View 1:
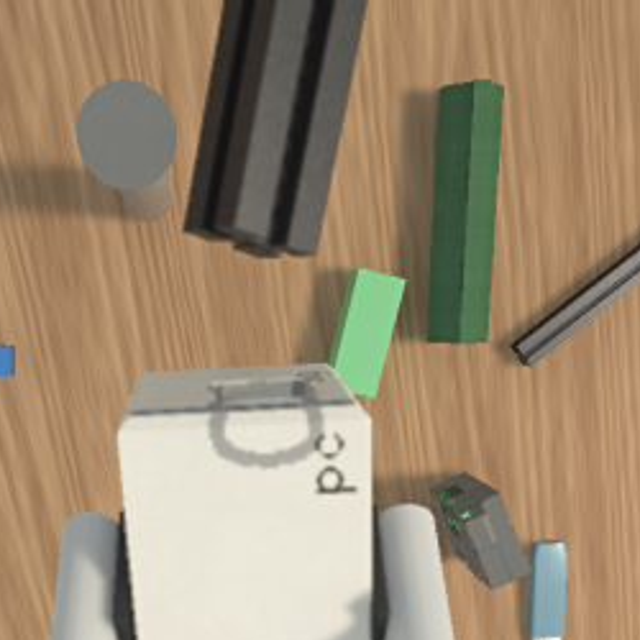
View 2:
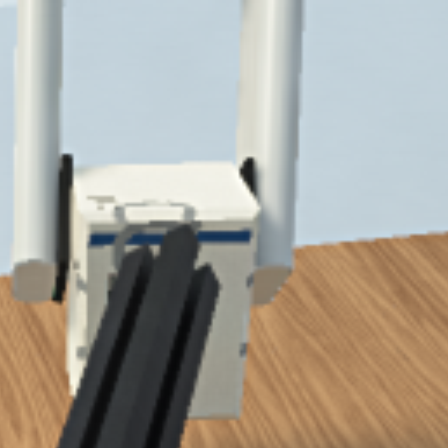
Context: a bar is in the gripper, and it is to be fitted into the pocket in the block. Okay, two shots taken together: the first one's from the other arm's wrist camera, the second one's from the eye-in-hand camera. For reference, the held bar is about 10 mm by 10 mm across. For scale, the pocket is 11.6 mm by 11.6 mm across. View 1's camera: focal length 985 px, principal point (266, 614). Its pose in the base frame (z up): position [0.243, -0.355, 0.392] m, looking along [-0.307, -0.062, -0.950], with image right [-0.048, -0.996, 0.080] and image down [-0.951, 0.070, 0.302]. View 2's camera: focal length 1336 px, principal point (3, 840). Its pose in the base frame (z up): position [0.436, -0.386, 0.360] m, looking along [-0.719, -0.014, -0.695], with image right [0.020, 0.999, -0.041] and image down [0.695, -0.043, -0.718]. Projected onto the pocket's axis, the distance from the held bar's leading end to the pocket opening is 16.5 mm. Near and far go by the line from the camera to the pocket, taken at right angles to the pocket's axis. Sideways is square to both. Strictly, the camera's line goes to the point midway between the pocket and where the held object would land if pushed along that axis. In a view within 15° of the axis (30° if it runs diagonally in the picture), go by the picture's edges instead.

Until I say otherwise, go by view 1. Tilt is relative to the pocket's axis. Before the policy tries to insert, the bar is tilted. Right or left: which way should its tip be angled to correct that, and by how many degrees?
Right, 14 degrees
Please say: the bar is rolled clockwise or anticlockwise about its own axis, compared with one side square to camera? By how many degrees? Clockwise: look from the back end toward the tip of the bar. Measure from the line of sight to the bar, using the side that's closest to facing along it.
anticlockwise, 32°
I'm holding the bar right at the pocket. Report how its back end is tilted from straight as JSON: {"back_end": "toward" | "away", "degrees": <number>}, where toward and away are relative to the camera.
{"back_end": "away", "degrees": 13}
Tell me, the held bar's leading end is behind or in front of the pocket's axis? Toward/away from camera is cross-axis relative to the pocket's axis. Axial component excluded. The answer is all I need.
in front
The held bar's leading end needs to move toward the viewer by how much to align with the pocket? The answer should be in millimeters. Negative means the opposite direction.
-11.3
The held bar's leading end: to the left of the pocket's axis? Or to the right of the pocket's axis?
left
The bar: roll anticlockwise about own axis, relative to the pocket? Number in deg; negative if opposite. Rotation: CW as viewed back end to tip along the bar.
31
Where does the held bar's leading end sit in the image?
(248, 243)
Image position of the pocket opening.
(264, 388)
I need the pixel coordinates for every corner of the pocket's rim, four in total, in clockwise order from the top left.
(215, 382), (308, 377), (318, 394), (216, 399)
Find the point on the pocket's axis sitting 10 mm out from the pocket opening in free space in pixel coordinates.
(261, 299)
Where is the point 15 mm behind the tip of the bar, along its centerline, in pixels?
(278, 87)
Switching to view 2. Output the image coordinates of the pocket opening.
(145, 314)
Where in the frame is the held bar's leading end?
(172, 269)
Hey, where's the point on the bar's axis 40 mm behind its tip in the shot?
(122, 437)
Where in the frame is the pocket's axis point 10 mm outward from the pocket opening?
(152, 336)
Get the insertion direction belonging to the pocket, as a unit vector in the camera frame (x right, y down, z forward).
[-0.02, -0.63, 0.78]
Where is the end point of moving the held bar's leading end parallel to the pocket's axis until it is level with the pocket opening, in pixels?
(160, 236)
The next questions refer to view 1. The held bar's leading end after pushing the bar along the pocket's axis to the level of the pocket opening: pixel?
(256, 407)
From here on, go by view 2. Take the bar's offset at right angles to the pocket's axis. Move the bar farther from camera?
Yes
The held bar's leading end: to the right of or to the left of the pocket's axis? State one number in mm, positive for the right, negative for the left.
5.7
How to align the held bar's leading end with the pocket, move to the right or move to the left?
left
